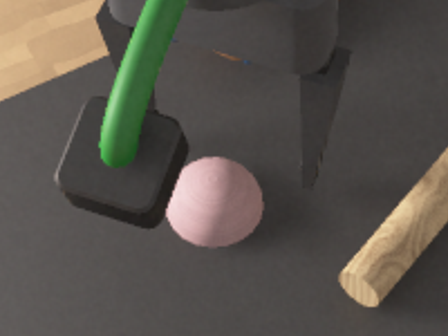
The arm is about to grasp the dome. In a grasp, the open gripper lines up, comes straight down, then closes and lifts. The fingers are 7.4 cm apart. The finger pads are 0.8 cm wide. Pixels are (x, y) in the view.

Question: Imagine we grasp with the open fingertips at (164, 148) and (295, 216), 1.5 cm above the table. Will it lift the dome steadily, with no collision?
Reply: No.
